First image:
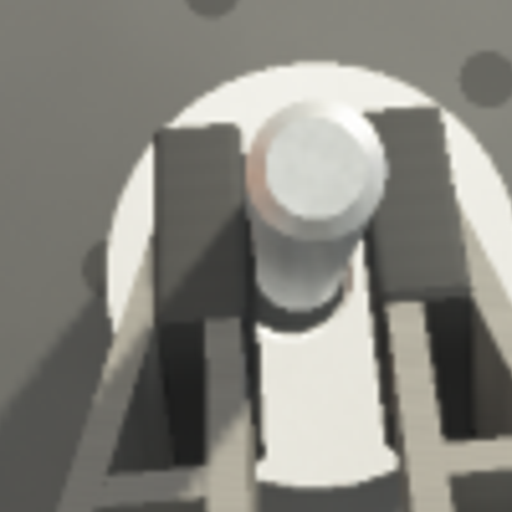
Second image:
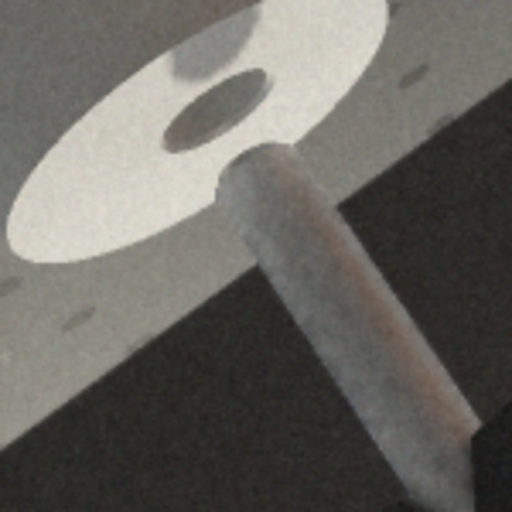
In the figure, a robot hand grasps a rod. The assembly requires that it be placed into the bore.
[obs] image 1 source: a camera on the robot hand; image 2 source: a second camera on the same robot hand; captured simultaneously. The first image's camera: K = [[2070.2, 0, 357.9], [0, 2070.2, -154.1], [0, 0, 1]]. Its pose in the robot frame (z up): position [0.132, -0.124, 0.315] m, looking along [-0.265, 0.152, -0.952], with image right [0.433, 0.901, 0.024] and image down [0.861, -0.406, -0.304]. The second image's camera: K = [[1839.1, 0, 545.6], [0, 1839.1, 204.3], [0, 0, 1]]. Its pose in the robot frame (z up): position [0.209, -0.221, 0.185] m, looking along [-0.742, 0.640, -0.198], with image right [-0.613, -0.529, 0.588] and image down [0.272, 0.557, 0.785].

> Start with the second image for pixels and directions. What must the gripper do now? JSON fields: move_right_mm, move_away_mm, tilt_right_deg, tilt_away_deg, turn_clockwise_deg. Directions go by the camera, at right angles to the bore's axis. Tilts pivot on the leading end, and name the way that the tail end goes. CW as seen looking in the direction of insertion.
{"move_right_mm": 0.5, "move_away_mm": -0.7, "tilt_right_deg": 2, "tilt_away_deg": 1, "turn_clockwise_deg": 0}
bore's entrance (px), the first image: (290, 276)
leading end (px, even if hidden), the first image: (299, 265)
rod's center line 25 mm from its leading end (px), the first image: (303, 238)
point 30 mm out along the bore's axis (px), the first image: (287, 232)
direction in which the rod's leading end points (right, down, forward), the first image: [-0.04, 0.27, 0.96]
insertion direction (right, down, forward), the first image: [-0.02, 0.30, 0.95]
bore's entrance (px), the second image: (219, 110)
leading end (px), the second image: (248, 162)
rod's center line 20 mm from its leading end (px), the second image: (385, 367)
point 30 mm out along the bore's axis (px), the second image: (436, 415)
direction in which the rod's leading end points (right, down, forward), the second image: [-0.56, -0.79, 0.23]
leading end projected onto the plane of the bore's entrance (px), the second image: (215, 116)
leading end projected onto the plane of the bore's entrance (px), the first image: (299, 271)
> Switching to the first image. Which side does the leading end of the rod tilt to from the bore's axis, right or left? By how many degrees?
1° left
